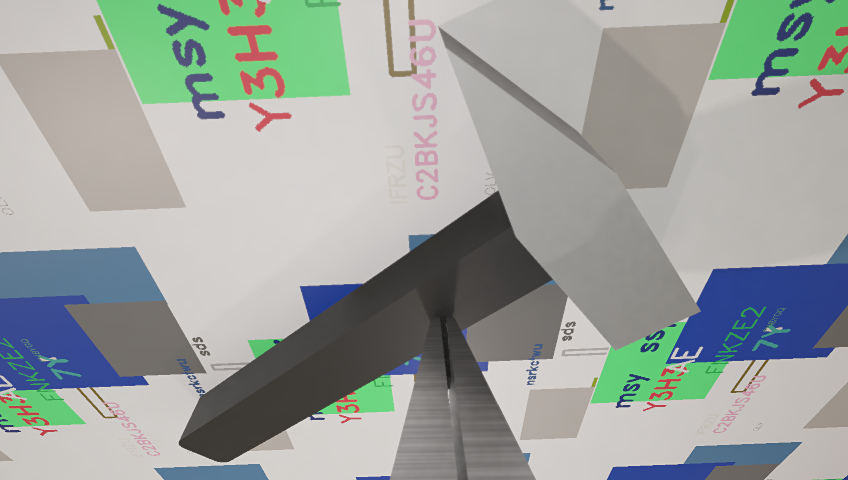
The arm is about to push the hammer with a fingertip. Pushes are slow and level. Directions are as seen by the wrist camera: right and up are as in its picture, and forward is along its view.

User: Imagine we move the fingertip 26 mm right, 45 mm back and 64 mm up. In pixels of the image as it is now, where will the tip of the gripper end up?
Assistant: [569, 79]

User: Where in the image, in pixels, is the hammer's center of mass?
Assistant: [548, 237]

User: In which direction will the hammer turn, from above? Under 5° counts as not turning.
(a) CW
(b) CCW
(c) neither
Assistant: a
